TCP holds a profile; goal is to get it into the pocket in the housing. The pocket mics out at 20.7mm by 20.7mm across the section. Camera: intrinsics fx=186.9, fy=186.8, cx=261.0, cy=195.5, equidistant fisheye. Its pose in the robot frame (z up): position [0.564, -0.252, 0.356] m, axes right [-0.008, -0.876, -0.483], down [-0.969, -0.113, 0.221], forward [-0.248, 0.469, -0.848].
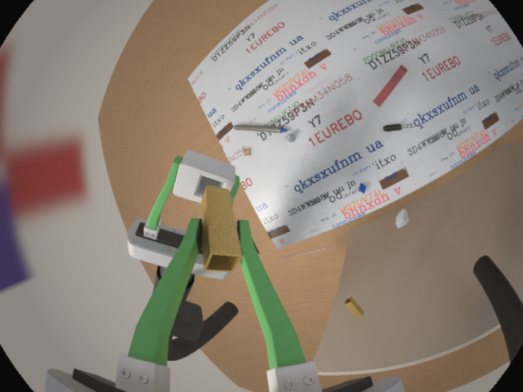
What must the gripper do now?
Swing the profile's back end 8° left and 4° away from the camera, pivoting on its tip. Shift the profile 0.005 m left and 0.002 m away from the camera. Then push it straight in.
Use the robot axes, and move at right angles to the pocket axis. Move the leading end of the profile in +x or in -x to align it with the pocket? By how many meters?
0.000 m
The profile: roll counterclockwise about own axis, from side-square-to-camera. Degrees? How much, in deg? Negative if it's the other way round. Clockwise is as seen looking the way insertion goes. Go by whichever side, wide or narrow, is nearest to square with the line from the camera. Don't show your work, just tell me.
-20
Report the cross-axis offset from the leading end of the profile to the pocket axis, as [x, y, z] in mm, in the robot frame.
[-0.3, 4.7, 3.1]
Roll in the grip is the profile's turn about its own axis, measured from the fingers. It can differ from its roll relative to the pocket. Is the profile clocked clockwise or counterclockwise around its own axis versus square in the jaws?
clockwise
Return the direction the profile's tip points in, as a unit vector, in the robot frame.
[0.41, 0.64, -0.65]
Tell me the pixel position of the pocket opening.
[209, 189]
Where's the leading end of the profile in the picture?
[214, 196]
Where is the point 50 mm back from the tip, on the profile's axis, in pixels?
[220, 243]
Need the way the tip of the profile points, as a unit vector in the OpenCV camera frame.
[-0.25, -0.61, 0.75]
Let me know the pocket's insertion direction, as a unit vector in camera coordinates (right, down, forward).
[-0.10, -0.64, 0.76]
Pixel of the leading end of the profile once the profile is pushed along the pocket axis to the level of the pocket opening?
[216, 188]
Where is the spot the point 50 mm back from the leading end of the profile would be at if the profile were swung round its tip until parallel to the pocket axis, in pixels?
[209, 245]
